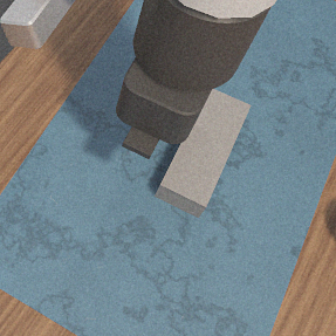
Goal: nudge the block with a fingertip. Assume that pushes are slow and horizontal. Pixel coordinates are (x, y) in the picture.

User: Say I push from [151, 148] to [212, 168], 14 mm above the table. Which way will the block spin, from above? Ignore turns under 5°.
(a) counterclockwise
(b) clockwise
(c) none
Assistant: a
